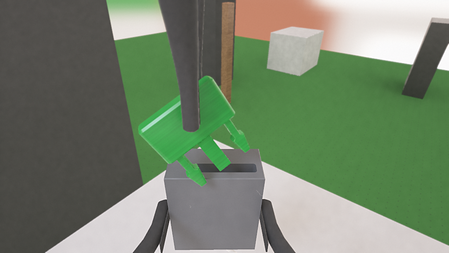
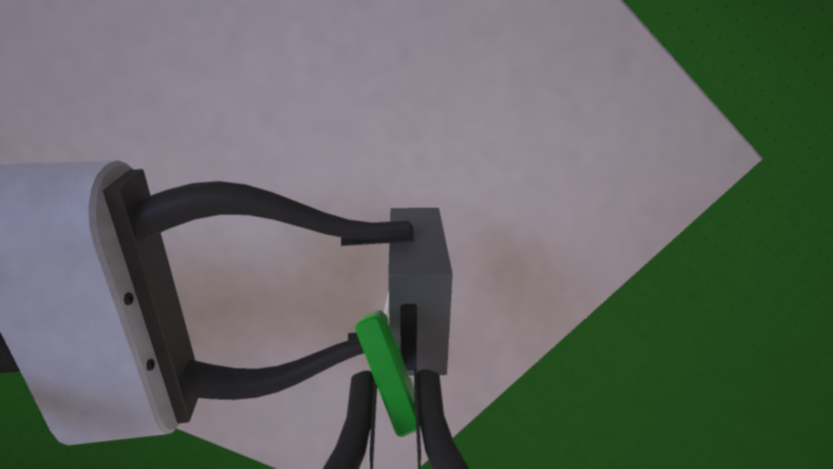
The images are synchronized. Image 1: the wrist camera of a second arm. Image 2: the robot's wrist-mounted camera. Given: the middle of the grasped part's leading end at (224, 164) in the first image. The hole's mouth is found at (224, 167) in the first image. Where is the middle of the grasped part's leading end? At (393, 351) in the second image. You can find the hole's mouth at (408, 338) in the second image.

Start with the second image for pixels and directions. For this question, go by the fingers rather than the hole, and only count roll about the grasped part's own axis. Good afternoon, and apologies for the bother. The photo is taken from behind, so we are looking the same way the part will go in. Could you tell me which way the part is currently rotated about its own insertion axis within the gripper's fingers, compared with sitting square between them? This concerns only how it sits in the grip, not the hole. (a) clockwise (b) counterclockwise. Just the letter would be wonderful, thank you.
b

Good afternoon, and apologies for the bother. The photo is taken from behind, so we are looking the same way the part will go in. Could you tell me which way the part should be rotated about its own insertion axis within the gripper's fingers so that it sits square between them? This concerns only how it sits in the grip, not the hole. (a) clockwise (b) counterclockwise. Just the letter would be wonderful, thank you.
a

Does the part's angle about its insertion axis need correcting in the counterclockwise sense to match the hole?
No.
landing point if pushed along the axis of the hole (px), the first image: (223, 176)

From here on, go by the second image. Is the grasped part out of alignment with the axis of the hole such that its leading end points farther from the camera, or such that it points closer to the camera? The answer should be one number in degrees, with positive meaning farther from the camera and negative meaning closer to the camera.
31

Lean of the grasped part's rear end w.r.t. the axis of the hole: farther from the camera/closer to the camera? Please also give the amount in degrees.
31 degrees closer
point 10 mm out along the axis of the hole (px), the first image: (224, 153)
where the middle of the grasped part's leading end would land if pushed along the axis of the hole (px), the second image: (393, 338)
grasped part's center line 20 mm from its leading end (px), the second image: (391, 361)
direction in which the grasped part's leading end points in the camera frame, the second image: [-0.02, 0.09, 1.00]

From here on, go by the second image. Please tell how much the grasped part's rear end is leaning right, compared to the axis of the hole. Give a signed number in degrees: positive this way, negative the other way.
-1

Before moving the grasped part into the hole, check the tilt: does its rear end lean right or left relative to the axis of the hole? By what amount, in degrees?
1 degree left
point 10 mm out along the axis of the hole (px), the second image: (409, 354)
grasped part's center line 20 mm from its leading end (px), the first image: (202, 138)
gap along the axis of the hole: 8 mm
